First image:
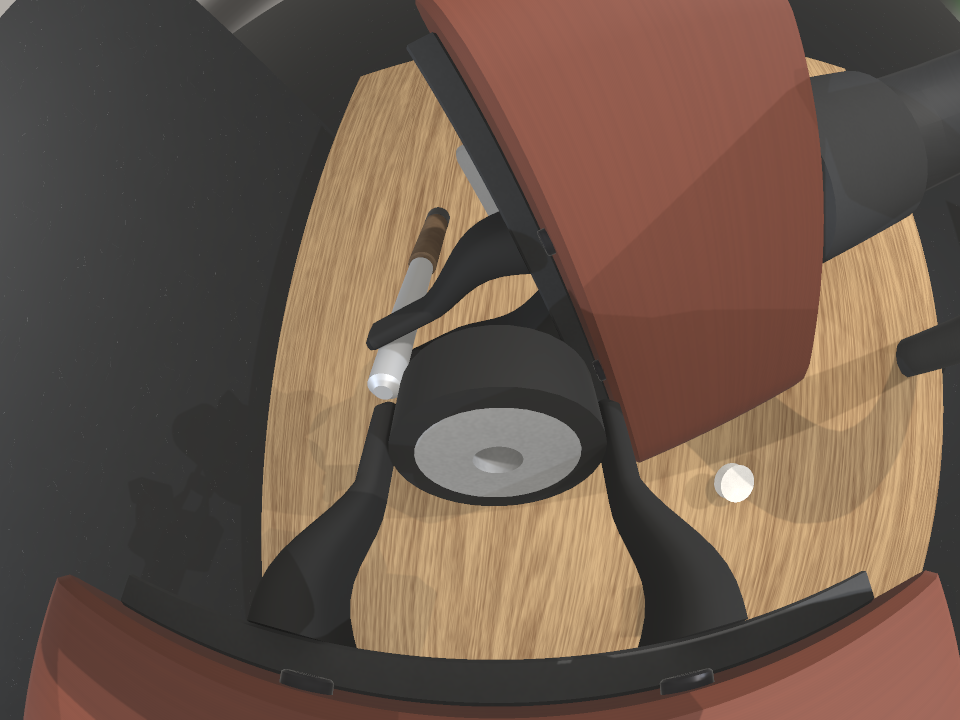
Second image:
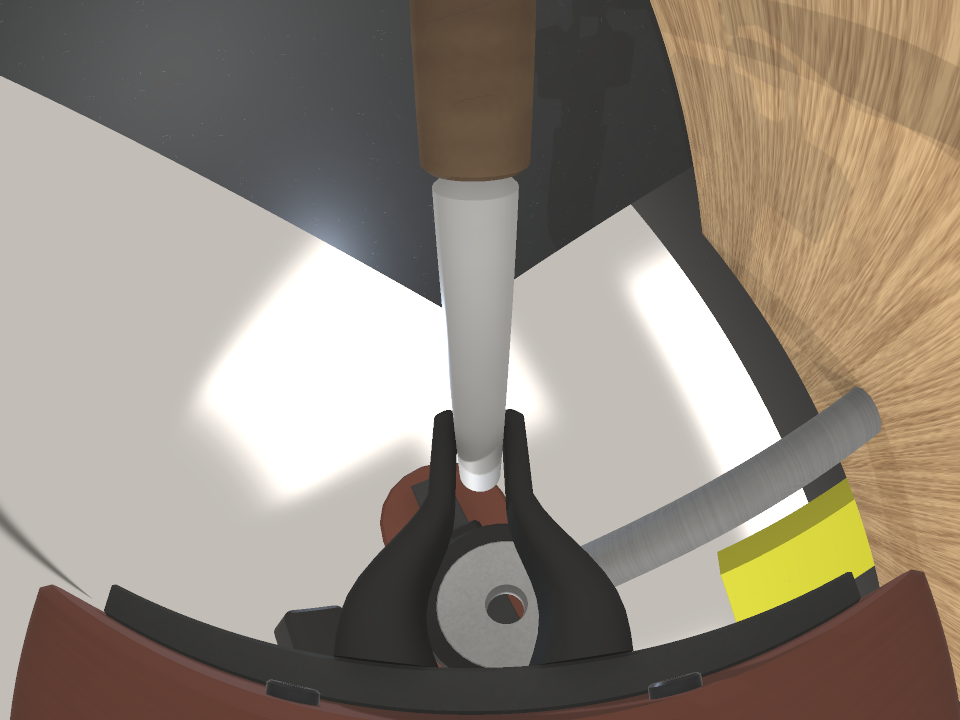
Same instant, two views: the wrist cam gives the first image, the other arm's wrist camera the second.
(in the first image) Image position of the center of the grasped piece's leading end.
(496, 398)

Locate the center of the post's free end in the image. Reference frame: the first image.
(383, 392)

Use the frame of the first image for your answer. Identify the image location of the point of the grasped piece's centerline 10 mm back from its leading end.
(497, 439)

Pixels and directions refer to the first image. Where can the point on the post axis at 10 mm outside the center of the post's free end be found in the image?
(374, 425)

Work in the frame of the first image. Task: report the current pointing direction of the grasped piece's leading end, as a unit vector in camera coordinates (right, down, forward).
[0.01, -0.68, 0.73]

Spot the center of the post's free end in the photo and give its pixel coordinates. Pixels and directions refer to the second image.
(480, 477)

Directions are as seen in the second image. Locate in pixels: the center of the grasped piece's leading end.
(506, 604)

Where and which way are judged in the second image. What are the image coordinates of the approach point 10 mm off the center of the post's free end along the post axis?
(480, 495)

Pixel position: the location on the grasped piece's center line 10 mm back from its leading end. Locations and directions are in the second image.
(505, 609)

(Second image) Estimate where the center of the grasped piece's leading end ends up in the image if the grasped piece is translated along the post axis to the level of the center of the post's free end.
(508, 599)

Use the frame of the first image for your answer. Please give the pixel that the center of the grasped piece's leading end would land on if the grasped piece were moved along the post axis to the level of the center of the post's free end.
(496, 370)

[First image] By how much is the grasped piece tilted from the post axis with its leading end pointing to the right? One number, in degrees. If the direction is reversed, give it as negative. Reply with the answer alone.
-1

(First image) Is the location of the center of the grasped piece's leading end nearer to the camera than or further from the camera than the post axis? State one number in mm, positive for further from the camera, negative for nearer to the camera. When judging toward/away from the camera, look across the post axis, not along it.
-12.4

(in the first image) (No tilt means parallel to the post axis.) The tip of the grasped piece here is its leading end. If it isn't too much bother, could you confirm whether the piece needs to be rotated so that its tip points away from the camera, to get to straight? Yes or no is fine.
Yes

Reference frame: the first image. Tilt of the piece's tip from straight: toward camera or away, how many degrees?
Toward, 2°

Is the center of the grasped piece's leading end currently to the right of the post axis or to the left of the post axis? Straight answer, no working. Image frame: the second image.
right

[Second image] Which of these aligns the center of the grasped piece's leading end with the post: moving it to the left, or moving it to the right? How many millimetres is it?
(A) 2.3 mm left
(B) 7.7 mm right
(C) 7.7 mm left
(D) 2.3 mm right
C

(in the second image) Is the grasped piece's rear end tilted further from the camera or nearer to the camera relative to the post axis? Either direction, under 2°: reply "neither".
neither
